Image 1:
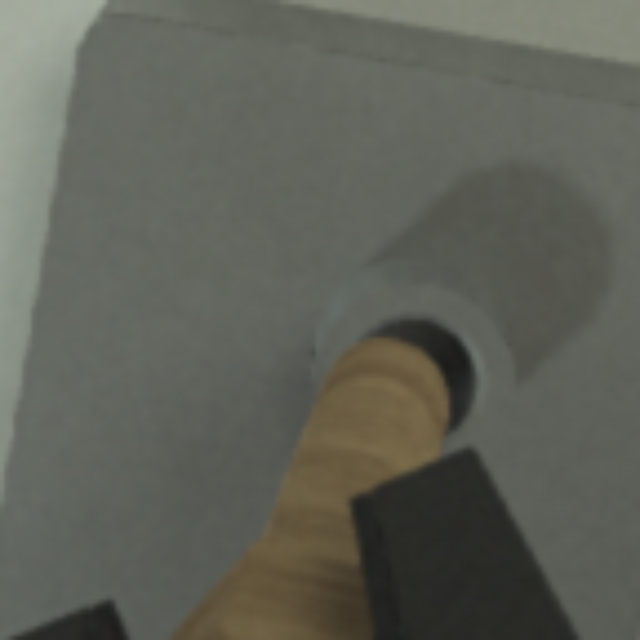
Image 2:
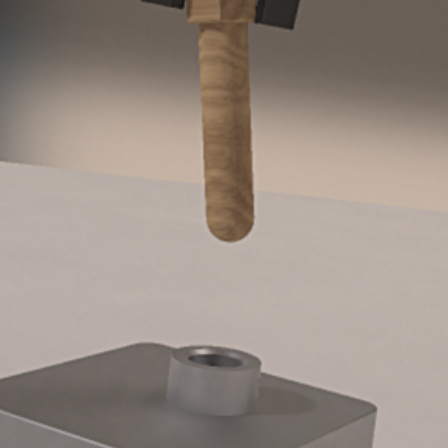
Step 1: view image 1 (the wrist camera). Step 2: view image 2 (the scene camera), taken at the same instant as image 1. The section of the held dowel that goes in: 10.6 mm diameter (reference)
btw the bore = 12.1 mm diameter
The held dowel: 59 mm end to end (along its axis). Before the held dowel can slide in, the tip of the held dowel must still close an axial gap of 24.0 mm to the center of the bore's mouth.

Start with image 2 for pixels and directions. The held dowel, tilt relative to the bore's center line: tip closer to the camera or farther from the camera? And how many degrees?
1 degree closer
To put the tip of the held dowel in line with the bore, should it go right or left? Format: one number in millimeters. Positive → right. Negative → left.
-0.2
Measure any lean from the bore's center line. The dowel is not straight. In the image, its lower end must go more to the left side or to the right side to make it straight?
left
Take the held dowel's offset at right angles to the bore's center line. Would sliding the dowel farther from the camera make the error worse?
Yes
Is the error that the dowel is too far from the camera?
Yes
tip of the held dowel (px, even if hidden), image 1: (391, 381)
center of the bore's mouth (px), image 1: (415, 384)
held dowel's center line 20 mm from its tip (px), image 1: (361, 479)
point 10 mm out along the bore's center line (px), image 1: (419, 420)
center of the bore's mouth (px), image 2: (216, 357)
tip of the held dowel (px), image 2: (231, 241)
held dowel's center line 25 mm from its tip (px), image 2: (226, 127)
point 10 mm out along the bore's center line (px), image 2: (221, 312)
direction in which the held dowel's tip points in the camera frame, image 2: [0.03, 0.99, 0.12]
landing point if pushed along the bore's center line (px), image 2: (218, 347)
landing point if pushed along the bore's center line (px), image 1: (383, 300)
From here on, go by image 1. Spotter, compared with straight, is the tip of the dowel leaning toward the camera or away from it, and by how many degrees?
Toward the camera, 2°
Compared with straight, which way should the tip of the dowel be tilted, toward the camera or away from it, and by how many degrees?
Away from the camera, 2°
